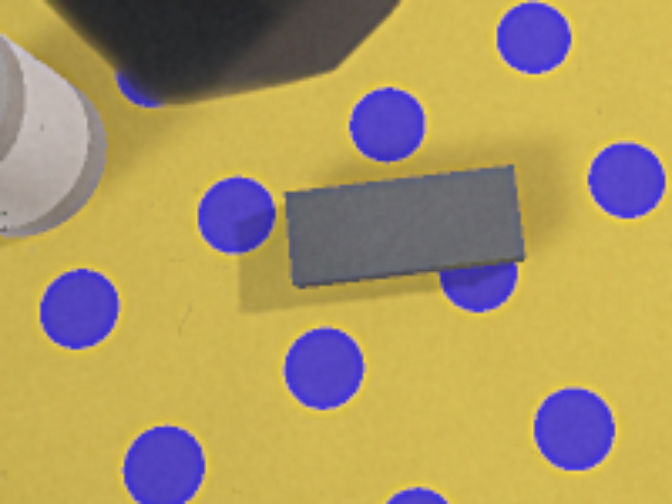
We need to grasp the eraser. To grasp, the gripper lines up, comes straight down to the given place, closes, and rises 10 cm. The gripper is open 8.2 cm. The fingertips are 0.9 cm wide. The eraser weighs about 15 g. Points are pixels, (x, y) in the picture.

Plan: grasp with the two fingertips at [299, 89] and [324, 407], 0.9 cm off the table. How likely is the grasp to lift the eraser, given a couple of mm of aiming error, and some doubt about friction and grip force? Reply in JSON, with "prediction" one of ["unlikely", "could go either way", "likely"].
{"prediction": "likely"}
